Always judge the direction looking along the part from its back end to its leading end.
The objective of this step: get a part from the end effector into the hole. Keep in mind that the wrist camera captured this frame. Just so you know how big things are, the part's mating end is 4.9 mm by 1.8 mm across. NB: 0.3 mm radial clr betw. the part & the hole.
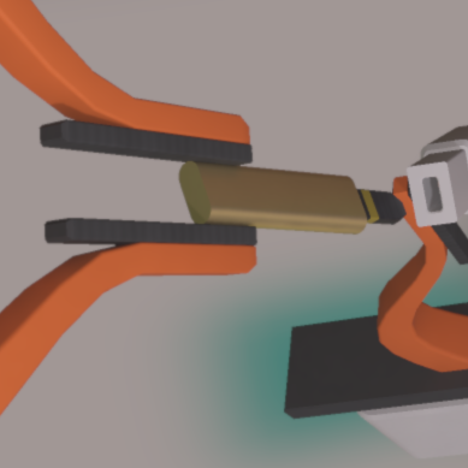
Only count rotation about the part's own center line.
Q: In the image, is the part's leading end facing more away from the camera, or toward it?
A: away

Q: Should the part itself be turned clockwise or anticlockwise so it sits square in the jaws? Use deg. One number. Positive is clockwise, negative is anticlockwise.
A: 21
